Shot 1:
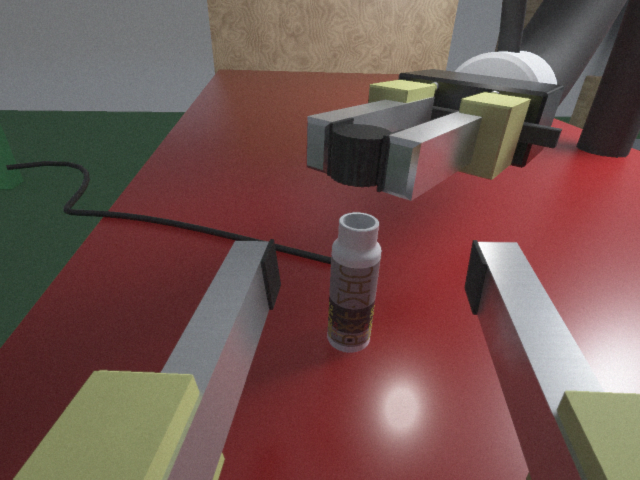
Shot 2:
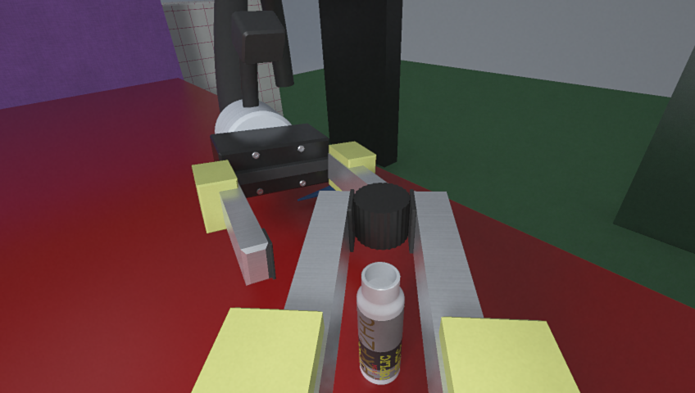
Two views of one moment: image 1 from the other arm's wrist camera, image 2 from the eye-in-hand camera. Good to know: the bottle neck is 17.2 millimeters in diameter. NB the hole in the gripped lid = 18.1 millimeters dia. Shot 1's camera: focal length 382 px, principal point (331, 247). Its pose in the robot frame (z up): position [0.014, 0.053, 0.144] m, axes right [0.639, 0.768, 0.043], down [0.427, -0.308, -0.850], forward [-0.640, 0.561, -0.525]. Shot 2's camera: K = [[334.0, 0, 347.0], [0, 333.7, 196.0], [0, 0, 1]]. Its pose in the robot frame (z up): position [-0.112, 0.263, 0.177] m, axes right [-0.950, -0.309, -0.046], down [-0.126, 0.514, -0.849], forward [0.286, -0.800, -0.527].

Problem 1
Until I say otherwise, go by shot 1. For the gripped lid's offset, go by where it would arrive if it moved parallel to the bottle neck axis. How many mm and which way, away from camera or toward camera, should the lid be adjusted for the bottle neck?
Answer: 3.0 mm away from the camera.
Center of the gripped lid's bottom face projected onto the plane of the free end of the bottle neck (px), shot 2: (381, 269)
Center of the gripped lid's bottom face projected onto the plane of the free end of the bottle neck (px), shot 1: (353, 224)
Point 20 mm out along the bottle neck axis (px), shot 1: (363, 177)
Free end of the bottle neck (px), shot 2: (380, 274)
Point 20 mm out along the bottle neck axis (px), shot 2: (380, 239)
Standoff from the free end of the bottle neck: 21.1 mm
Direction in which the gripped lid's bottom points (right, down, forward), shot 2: [0.05, 0.84, 0.54]
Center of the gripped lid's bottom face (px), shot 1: (357, 176)
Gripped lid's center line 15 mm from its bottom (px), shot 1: (361, 138)
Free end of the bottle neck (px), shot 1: (359, 221)
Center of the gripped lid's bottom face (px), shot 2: (381, 232)
